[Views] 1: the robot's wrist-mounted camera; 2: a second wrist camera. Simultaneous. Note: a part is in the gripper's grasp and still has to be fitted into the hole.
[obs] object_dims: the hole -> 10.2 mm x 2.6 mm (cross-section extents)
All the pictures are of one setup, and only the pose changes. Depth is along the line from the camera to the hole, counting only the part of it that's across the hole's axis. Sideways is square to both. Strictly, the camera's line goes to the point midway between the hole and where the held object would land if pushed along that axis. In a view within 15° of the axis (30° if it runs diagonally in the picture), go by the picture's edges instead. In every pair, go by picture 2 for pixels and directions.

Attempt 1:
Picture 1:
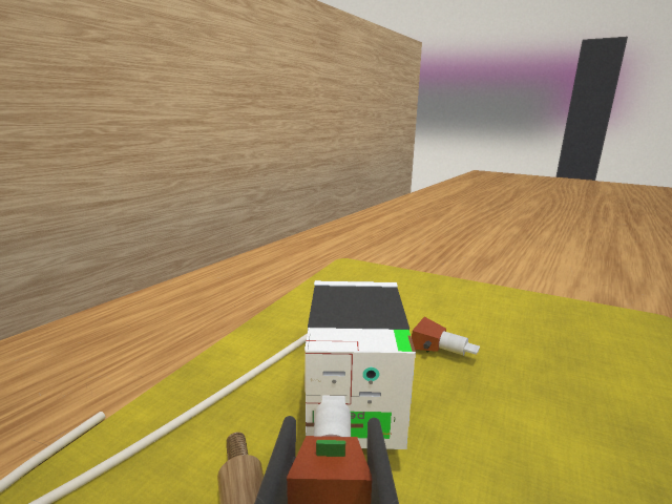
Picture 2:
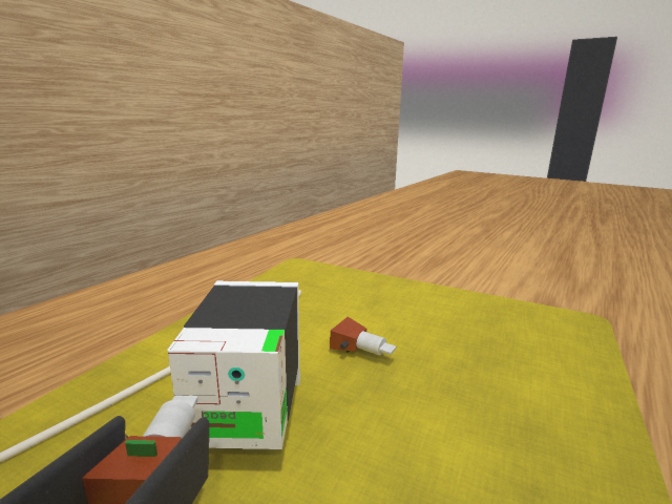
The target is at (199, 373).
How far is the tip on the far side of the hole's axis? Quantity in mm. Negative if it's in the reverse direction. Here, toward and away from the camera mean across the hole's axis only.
-0.1
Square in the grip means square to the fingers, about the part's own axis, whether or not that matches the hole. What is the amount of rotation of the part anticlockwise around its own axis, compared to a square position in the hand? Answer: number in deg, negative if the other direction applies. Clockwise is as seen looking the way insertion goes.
0.0
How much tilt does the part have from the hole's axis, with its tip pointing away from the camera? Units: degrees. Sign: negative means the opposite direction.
+0.3
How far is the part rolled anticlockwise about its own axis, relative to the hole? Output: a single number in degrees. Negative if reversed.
0.0
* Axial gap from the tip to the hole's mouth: 16.2 mm

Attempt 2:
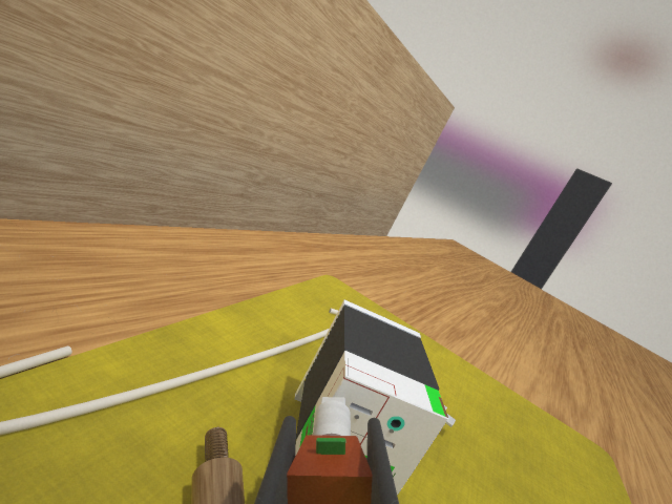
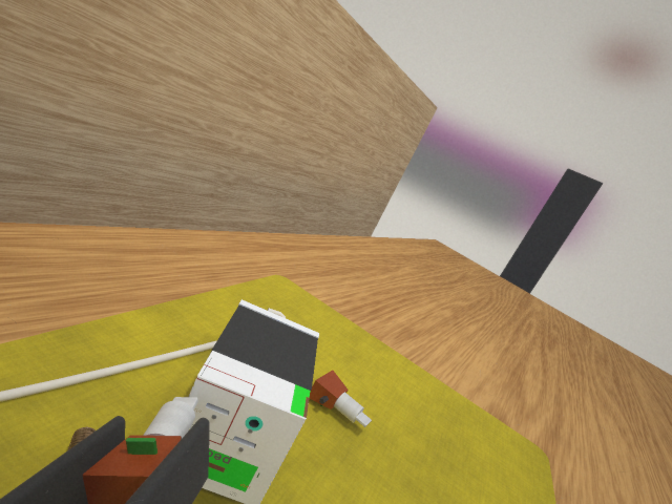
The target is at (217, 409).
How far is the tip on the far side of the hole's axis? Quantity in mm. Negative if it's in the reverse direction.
-0.1
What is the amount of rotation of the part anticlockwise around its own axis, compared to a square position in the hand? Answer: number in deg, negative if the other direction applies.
0.0
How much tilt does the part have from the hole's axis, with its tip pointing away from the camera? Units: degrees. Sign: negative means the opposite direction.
0.0
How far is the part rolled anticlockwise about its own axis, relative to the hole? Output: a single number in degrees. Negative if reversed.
+24.5
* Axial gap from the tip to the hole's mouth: 2.1 mm
